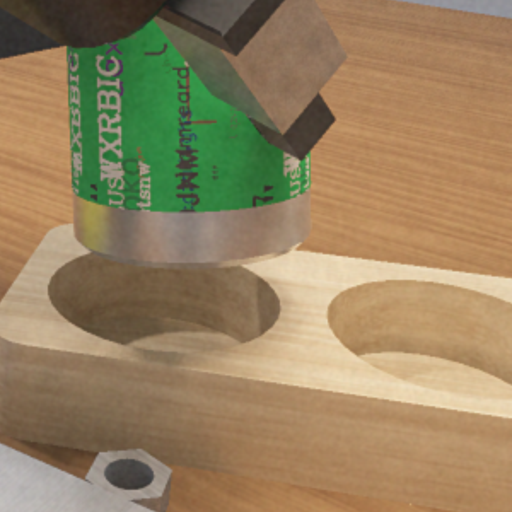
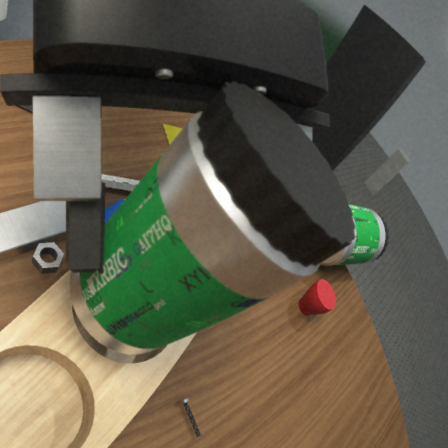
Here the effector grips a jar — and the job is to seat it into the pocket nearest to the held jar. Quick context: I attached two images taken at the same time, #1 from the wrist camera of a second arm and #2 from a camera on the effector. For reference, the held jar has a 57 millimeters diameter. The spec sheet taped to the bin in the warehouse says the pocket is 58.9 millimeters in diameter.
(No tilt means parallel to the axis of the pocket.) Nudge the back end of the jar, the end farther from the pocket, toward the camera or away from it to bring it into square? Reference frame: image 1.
Toward the camera
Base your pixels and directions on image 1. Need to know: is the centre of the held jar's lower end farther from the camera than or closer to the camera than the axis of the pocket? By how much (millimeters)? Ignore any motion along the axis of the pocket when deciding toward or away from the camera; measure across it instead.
6.0 mm closer
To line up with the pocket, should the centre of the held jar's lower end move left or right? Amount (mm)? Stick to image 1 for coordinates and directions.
5.5 mm left
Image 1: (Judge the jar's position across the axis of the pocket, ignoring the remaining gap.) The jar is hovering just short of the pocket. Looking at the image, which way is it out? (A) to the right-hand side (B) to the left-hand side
A
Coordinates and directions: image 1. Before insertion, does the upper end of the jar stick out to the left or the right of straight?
left
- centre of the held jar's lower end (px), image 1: (191, 235)
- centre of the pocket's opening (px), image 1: (164, 293)
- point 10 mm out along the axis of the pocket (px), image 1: (167, 256)
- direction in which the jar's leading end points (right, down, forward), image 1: [0.03, 0.99, 0.13]
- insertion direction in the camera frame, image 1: [-0.07, 0.96, 0.26]
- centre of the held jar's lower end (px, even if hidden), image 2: (125, 294)
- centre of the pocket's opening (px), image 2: (127, 307)
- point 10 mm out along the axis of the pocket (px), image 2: (134, 300)
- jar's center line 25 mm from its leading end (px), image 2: (155, 272)
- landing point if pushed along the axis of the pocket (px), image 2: (112, 307)
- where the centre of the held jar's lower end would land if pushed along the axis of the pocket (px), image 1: (185, 306)
